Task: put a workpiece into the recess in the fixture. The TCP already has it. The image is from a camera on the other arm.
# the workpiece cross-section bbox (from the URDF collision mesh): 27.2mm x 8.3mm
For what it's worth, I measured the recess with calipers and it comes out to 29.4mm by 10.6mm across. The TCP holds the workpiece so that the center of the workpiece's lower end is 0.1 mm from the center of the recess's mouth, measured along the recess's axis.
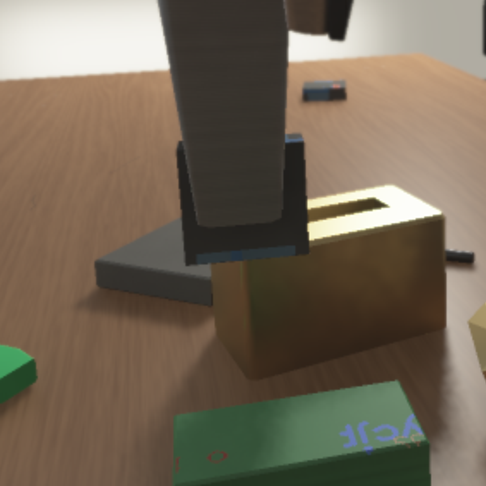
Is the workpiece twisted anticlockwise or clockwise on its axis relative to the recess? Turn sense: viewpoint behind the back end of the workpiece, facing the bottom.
clockwise
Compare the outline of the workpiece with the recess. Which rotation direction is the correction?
Counterclockwise
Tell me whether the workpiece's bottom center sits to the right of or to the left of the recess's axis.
left
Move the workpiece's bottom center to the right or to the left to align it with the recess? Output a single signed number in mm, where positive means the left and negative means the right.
-20.8
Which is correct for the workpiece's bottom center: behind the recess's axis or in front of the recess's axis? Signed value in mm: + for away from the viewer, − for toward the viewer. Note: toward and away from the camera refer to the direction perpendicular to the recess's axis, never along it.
-26.3
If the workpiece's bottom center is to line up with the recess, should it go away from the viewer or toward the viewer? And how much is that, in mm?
away, 26.3 mm
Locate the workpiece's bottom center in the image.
x=248, y=253
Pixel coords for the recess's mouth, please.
x=332, y=211
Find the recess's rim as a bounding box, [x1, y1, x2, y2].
[271, 196, 391, 227]
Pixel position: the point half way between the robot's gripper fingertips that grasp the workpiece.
x=239, y=212
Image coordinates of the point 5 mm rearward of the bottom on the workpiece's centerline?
x=246, y=232
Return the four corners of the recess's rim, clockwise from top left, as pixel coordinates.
x=271, y=215, x=374, y=196, x=391, y=207, x=286, y=227
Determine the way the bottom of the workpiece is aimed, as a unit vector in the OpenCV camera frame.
[0.02, 0.98, 0.22]
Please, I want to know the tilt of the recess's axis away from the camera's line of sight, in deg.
71°
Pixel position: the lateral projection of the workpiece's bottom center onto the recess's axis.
x=332, y=210
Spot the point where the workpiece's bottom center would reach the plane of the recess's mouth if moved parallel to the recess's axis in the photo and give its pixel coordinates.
x=248, y=254
